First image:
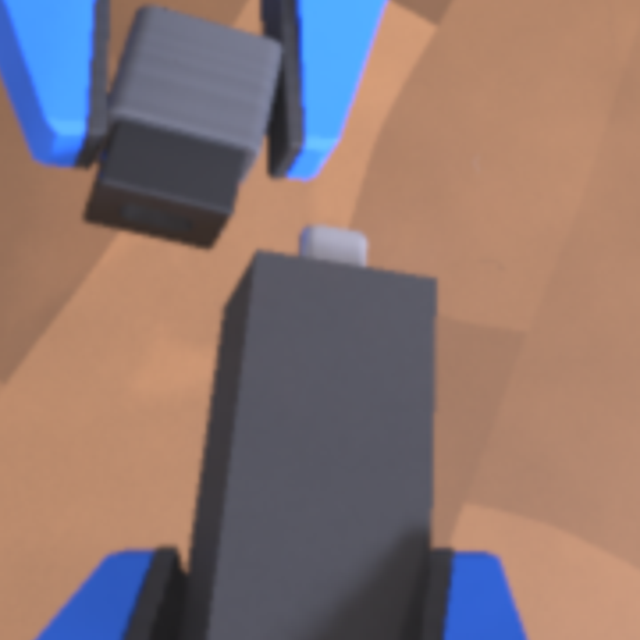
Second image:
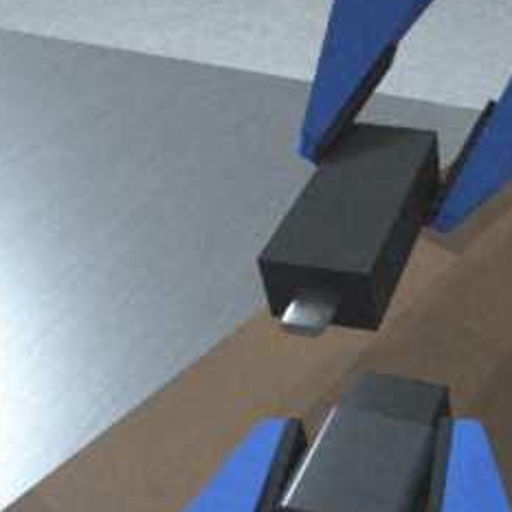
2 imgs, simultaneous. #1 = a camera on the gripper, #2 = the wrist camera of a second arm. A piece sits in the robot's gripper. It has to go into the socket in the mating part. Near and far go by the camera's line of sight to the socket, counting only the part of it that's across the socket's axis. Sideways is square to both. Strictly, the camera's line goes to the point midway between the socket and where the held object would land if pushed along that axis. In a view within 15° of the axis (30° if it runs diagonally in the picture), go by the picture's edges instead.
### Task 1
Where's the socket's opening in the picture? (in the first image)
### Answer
[156, 218]
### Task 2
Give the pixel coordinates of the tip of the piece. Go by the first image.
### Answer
[333, 234]
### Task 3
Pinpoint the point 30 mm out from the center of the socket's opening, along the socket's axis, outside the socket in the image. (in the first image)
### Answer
[83, 492]
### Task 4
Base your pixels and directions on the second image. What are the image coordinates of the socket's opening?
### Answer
[406, 397]
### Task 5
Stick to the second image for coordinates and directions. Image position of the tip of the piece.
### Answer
[300, 330]
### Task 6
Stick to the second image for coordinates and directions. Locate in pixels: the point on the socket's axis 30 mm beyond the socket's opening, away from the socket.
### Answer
[464, 266]
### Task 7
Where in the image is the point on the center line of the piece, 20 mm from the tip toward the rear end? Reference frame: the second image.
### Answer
[346, 243]
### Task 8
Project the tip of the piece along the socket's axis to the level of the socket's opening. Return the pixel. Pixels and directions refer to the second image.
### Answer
[294, 338]
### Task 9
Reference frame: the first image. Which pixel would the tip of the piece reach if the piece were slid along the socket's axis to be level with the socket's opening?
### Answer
[336, 220]
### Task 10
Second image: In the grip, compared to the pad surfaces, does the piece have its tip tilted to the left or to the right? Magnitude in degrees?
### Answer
Right, 4 deg
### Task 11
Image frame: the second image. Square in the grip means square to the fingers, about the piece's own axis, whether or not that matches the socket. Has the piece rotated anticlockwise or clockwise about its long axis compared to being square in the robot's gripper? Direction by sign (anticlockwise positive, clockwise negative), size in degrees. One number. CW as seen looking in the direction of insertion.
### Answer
-26
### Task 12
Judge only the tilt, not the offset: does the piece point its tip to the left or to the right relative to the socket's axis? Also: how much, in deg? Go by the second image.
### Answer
Right, 4 deg
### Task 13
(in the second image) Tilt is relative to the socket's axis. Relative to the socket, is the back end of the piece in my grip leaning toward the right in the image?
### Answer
No
